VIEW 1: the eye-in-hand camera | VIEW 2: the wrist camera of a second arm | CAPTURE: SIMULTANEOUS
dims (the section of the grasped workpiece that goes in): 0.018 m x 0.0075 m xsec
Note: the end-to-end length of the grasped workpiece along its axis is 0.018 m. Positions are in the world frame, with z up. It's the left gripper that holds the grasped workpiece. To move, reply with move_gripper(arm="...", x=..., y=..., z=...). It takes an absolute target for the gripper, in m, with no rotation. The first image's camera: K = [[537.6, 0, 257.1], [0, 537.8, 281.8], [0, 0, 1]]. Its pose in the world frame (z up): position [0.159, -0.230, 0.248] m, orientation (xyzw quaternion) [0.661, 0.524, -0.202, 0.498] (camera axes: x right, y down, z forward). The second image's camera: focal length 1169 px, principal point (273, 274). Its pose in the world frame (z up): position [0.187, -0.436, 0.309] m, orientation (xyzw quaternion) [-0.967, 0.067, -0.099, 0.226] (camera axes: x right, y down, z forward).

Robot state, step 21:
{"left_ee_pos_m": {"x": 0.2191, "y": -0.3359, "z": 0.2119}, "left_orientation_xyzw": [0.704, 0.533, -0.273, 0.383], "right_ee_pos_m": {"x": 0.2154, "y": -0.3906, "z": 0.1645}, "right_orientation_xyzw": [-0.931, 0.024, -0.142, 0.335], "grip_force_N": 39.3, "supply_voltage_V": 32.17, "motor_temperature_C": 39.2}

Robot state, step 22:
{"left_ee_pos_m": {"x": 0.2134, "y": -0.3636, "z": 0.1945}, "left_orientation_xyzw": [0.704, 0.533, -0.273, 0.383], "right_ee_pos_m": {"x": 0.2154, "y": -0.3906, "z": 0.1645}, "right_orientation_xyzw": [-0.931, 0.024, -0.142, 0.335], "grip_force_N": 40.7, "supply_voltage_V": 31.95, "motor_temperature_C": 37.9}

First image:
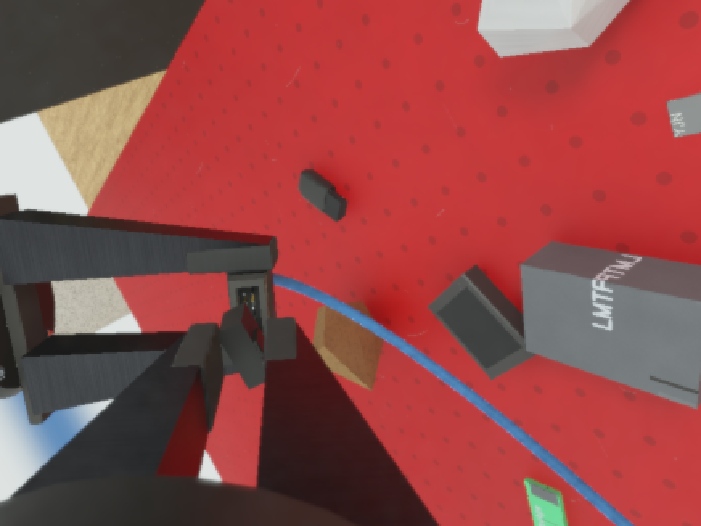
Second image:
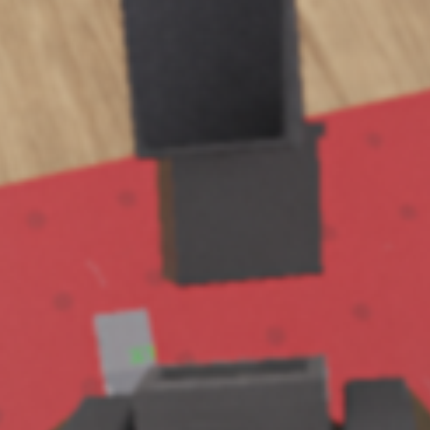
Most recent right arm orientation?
[-0.931, 0.024, -0.142, 0.335]
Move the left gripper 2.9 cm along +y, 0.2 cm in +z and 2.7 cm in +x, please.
move_gripper(arm="left", x=0.2404, y=-0.3346, z=0.1965)
